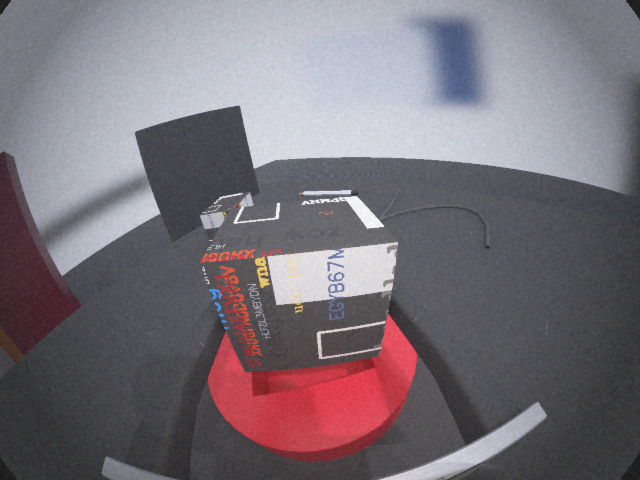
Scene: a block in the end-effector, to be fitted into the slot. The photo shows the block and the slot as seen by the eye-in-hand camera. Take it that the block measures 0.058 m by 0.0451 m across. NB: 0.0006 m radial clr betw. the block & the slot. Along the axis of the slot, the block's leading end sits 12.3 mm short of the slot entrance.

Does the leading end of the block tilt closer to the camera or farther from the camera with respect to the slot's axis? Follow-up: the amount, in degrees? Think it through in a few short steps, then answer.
Leading end at [307, 329]
50 mm back along its center line: [297, 238]
If it were straight, that would be at [283, 242]
The difference has a component of 1.0 px farther from the camera
At about 1.3 px/mm, that's 1.0 / 1.3 = 0.8 mm
Its upper end leans asin(0.8 / 50) = 1° that way, so its leading end points closer to the camera
So: Closer, 1°
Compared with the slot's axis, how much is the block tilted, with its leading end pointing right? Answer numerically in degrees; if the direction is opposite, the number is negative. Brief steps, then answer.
Leading end at [307, 329]
50 mm back along its center line: [297, 238]
If it were straight, that would be at [283, 242]
The difference has a component of 15.2 px right
At about 2.72 px/mm, that's 15.2 / 2.72 = 5.6 mm
Its upper end leans asin(5.6 / 50) = 6° that way, so its leading end points left
So: -6
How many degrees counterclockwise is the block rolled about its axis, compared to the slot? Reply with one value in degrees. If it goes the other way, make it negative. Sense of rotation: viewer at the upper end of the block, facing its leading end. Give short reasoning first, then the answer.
Across its leading end, its midline runs from [250, 334] to [364, 321]
Matched to the slot, that would run from [250, 338] to [363, 318]
So it's rolled about 5° clockwise
So: -5
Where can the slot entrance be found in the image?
[305, 347]
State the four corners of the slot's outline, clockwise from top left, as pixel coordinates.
[250, 326], [347, 303], [375, 367], [252, 396]
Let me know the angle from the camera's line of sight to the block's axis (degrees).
42°
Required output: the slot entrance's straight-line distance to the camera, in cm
12.9 cm
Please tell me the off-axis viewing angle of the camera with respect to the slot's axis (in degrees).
36°
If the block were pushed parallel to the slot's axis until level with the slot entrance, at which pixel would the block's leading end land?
[312, 344]
